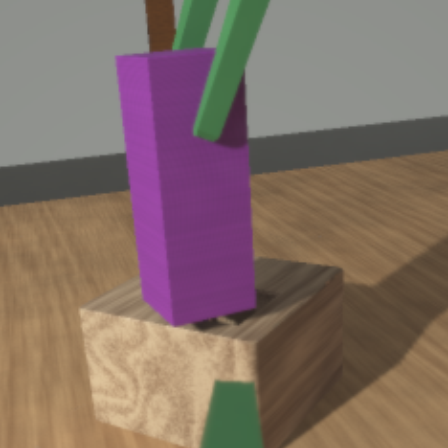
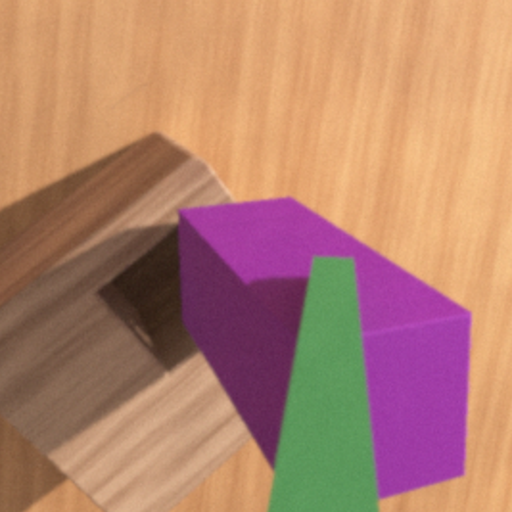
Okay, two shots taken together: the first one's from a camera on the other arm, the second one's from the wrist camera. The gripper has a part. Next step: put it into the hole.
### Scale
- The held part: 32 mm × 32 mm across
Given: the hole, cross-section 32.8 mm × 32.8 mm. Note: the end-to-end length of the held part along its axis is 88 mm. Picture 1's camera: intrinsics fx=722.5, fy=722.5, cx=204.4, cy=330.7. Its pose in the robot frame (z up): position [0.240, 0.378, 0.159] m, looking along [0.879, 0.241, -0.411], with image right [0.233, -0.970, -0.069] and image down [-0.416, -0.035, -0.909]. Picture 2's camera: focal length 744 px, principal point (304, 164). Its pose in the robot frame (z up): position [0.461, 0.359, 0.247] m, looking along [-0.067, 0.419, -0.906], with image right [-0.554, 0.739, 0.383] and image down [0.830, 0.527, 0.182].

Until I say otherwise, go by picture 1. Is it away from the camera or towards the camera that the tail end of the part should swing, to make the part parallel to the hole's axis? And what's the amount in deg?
Towards, 1°

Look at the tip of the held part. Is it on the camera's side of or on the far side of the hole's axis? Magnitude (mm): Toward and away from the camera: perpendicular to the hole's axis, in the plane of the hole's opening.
Camera's side, 15.9 mm

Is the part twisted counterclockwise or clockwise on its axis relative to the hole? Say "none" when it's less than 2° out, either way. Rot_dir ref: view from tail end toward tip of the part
Clockwise

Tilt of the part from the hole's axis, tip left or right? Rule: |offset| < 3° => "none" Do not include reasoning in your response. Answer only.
none
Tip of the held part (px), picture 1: (197, 304)
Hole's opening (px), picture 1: (221, 302)
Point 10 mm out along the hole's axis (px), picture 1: (220, 278)
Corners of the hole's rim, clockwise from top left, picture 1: (164, 310), (208, 282), (277, 293), (237, 324)
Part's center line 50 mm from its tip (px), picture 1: (186, 168)
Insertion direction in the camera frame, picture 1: [0.07, 0.91, 0.41]
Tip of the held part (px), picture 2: (236, 258)
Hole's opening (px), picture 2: (180, 296)
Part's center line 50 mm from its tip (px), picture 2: (306, 329)
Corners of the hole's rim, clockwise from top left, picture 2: (96, 293), (193, 215), (258, 298), (168, 374)
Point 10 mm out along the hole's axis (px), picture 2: (189, 308)
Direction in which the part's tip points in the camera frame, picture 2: [-0.38, -0.19, 0.90]
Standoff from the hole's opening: 6.4 mm
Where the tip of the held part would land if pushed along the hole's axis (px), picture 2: (230, 251)
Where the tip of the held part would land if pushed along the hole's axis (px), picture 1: (198, 319)

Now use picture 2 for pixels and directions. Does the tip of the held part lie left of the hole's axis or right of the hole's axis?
Right

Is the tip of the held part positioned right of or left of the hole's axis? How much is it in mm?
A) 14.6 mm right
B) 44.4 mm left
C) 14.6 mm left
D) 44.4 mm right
A

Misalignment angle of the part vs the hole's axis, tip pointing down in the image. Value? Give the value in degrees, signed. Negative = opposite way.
-1

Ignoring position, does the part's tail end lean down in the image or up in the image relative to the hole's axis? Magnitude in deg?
Down, 1°
